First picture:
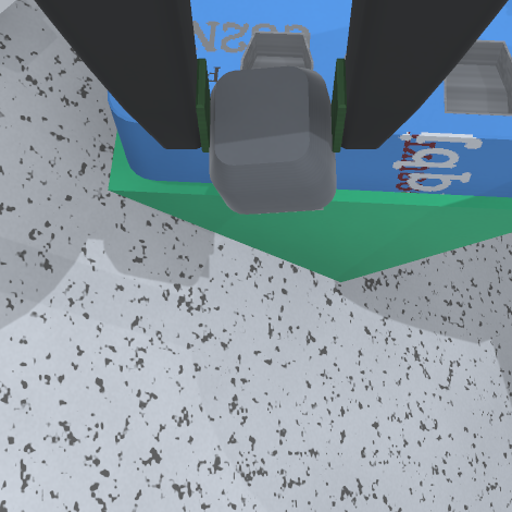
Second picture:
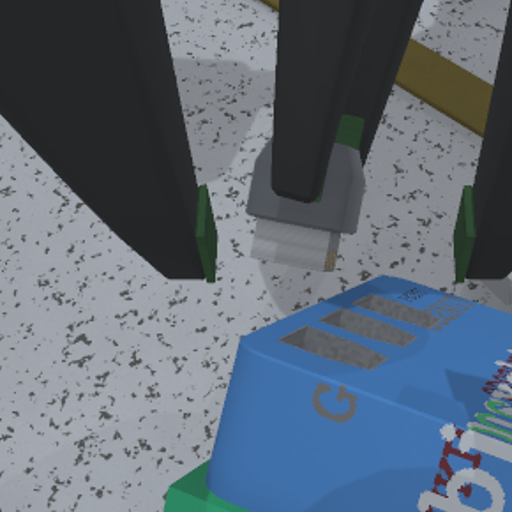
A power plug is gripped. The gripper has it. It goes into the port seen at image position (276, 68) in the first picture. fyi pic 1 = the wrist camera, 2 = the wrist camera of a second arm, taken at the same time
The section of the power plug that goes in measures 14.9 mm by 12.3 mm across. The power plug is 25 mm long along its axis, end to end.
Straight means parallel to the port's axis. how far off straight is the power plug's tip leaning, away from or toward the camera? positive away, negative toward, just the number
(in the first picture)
+6°
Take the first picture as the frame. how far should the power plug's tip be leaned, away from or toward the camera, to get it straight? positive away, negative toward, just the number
-6°
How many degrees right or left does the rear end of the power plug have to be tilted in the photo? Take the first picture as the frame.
8° right.
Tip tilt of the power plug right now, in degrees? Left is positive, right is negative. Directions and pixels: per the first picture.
-8°
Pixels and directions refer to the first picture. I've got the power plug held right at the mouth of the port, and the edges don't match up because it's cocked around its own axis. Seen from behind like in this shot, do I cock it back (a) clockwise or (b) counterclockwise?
a
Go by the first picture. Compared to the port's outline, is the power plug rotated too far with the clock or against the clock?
against
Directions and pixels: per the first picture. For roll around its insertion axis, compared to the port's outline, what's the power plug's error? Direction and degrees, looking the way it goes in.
Counterclockwise 4°
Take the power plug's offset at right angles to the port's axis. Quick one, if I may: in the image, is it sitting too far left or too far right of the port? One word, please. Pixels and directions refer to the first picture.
right
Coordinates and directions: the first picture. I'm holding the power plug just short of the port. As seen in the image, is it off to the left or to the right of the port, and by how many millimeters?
To the right, 1 mm
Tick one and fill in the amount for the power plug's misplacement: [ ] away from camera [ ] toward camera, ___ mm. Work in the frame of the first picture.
Toward camera, 23 mm
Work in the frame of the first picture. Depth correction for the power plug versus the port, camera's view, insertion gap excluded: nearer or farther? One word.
farther
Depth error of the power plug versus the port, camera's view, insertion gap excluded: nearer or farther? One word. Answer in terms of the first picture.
nearer
